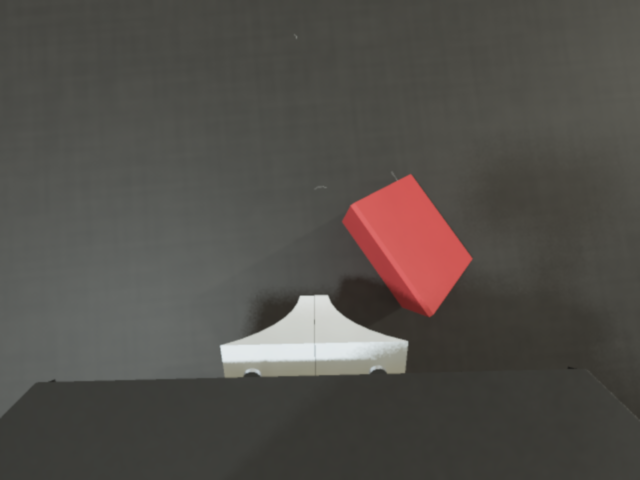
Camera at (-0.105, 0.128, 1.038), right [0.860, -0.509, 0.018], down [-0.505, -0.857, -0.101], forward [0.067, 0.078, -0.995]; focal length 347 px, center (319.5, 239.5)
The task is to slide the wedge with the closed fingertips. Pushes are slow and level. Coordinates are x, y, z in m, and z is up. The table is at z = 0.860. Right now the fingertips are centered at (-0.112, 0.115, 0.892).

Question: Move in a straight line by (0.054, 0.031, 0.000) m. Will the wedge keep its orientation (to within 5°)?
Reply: No.

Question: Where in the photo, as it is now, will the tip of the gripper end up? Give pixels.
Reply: (385, 182)

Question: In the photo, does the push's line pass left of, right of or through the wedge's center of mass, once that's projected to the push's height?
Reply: Left of it

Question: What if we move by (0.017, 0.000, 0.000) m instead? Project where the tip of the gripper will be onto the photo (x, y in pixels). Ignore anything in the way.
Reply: (349, 289)

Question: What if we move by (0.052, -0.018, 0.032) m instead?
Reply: (478, 285)

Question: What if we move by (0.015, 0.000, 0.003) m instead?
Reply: (345, 292)

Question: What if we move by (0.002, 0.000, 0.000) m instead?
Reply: (318, 308)

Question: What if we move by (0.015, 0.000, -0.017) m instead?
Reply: (341, 290)

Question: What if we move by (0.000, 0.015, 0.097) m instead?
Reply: (260, 289)
